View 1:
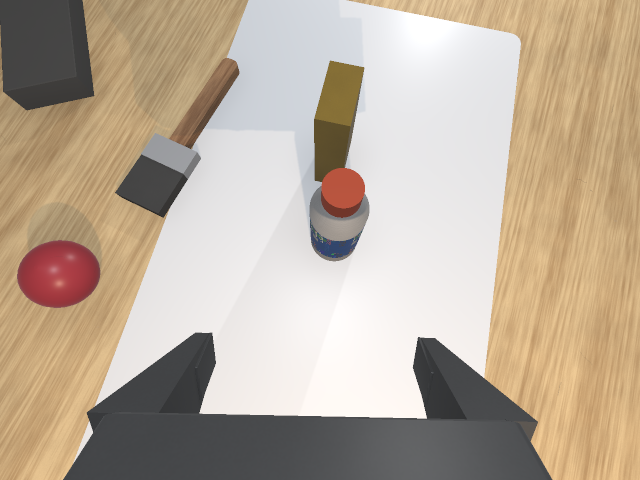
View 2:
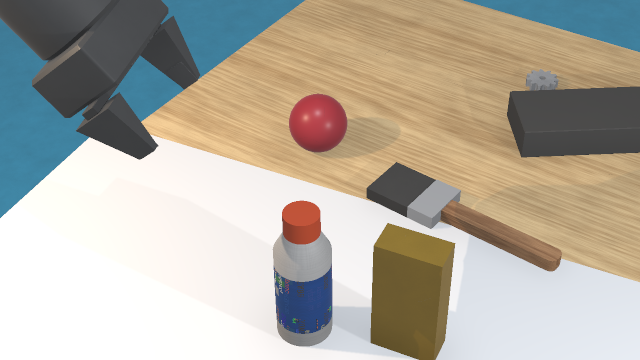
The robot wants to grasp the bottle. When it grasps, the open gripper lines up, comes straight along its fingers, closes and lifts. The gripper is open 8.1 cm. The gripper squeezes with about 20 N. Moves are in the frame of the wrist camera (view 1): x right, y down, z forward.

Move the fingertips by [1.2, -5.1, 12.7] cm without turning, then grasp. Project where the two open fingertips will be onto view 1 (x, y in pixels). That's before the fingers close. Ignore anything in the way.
[279, 229] and [386, 232]

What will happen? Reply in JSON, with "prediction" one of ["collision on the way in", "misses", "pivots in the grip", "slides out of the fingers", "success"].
{"prediction": "success"}
